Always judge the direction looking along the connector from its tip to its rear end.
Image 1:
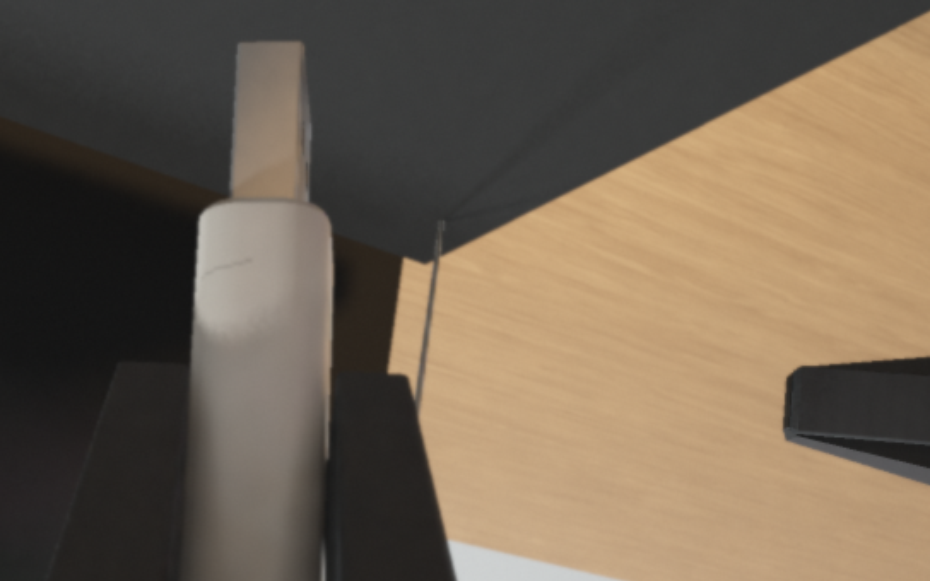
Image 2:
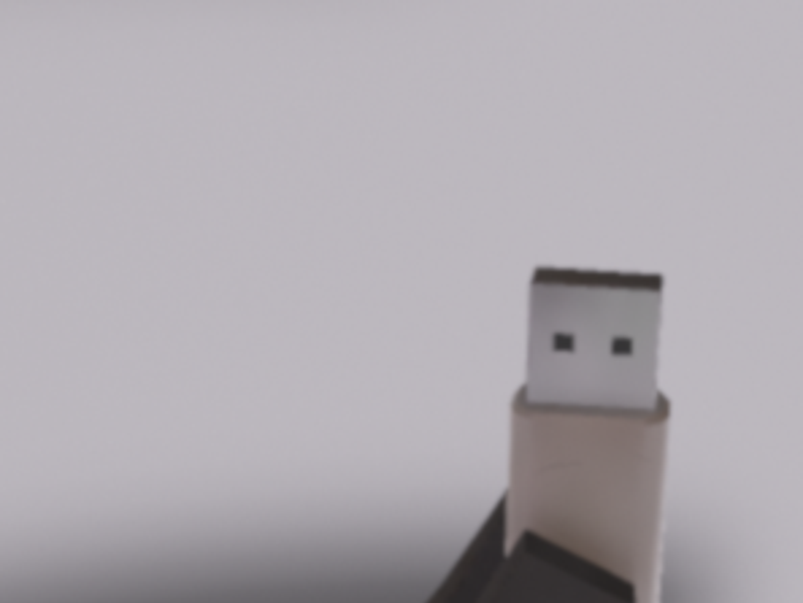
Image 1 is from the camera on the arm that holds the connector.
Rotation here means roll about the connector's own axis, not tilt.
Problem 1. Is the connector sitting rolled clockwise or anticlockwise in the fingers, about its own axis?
clockwise
